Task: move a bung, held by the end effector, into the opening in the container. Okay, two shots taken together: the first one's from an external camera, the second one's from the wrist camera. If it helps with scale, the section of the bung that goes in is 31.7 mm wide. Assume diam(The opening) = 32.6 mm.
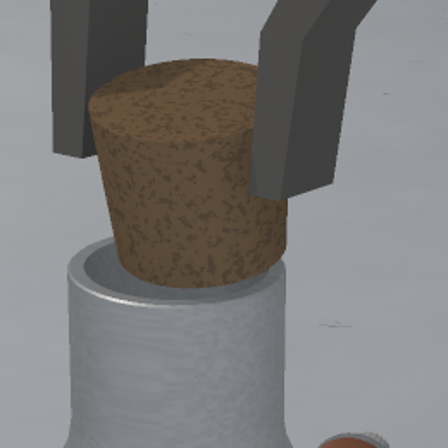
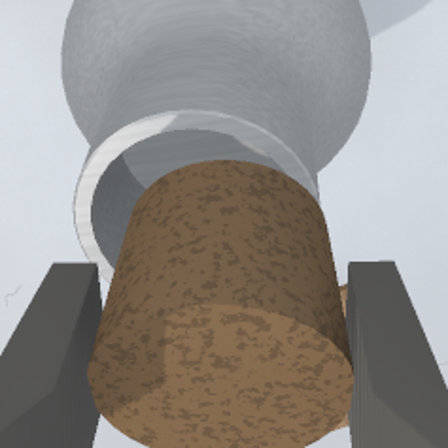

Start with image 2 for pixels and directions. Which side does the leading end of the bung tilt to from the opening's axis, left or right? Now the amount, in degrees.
Left, 1 deg
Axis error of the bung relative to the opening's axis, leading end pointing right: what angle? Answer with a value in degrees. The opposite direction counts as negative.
-1
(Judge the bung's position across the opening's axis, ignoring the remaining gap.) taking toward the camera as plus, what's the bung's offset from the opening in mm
+0.9 mm
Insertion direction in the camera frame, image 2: [0.02, -0.56, 0.83]
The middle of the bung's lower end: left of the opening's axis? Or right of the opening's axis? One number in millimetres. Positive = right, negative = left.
5.0
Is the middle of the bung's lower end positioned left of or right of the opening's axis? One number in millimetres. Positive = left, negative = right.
-5.0
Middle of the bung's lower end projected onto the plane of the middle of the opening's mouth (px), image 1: (202, 270)
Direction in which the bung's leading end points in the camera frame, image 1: [0.03, 0.85, 0.53]
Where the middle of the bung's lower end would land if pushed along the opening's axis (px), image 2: (229, 221)
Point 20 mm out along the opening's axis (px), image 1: (176, 157)
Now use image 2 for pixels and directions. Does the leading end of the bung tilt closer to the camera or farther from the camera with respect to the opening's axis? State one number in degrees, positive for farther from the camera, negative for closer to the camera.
-9
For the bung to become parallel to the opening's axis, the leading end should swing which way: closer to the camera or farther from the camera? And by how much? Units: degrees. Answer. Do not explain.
Farther, 9 deg
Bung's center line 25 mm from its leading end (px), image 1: (190, 117)
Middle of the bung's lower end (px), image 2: (228, 237)
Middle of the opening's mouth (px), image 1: (177, 265)
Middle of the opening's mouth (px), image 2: (195, 223)
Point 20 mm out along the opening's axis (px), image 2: (185, 306)
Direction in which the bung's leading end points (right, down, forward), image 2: [0.02, -0.68, 0.73]
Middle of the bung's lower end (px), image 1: (202, 247)
